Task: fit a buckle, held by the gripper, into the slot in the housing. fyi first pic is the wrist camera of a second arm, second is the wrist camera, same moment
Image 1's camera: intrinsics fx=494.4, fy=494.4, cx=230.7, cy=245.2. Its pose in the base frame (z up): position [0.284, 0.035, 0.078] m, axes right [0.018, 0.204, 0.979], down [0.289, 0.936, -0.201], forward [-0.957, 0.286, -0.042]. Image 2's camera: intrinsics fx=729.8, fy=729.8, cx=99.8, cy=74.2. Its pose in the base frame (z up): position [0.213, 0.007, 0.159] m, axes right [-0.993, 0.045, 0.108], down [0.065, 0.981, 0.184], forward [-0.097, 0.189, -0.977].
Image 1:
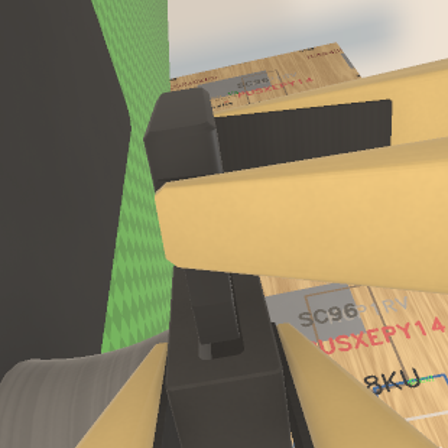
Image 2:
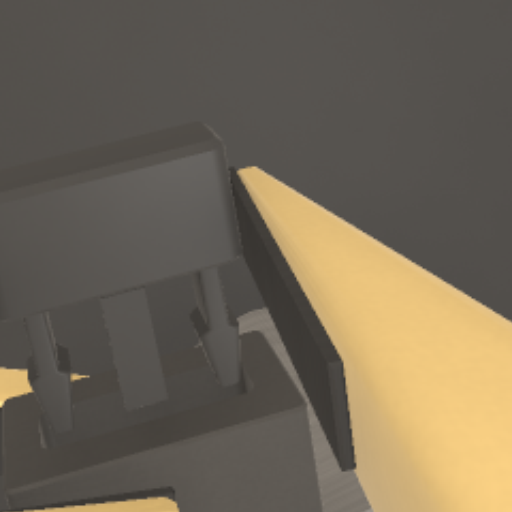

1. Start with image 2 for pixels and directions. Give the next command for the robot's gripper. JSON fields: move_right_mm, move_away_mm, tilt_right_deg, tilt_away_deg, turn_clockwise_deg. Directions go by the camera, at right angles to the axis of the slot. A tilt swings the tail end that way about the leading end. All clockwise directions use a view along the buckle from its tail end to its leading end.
{"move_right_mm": -0.1, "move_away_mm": 0.0, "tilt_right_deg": 0, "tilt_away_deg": 0, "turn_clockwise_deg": 0}
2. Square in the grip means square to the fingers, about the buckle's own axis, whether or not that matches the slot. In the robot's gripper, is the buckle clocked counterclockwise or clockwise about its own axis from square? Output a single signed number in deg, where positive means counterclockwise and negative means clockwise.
5.6
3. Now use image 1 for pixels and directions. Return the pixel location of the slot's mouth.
(217, 306)
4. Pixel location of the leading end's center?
(215, 298)
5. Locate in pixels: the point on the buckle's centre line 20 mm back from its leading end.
(197, 197)
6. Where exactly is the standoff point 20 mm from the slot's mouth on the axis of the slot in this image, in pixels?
(198, 206)
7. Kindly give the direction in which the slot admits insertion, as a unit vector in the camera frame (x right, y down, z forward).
[0.14, 0.89, 0.44]
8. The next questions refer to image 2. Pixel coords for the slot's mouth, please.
(144, 402)
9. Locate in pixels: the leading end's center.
(143, 392)
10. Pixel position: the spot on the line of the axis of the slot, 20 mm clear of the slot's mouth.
(116, 274)
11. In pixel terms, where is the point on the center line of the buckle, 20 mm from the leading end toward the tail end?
(114, 263)
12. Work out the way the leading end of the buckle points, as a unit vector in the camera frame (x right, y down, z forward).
[0.20, 0.94, 0.26]
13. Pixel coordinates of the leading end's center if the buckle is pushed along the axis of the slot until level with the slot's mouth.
(145, 401)
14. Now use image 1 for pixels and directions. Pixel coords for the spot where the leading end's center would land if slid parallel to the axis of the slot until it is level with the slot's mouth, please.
(217, 305)
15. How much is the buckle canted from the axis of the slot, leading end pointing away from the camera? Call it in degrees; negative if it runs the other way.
0.0
